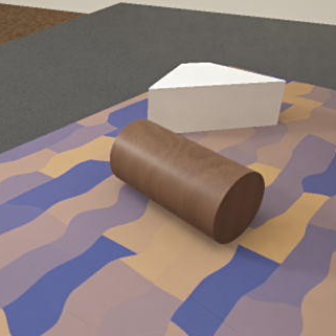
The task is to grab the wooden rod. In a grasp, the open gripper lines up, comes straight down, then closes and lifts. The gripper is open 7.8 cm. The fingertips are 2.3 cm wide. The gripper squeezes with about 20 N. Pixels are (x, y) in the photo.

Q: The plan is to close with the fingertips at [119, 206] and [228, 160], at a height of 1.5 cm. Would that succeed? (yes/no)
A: yes
